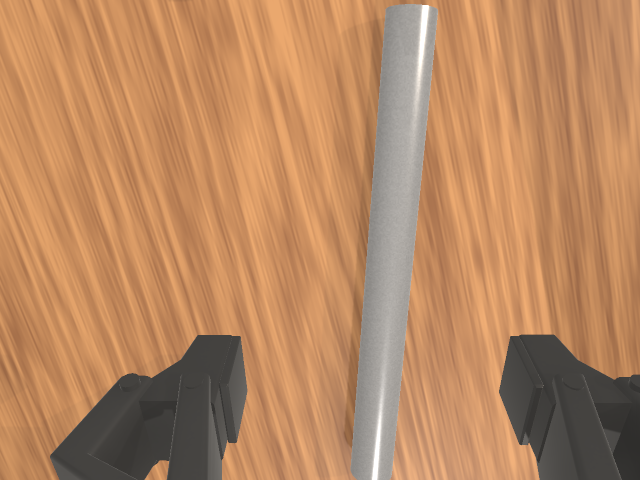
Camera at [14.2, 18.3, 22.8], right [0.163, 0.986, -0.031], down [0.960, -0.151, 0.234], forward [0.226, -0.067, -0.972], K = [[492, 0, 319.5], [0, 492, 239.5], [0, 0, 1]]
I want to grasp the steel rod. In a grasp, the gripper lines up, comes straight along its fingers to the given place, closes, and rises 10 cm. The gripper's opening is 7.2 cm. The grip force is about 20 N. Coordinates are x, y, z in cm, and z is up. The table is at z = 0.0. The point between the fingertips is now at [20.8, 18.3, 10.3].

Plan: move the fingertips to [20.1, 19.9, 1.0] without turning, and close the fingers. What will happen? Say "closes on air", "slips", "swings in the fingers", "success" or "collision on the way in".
success

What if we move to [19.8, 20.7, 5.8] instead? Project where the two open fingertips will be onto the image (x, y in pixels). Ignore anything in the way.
[324, 269] and [526, 268]

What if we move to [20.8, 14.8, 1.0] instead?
[207, 279] and [360, 278]

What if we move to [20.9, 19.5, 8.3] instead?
[290, 331] and [520, 331]

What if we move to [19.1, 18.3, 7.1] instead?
[251, 273] and [468, 272]
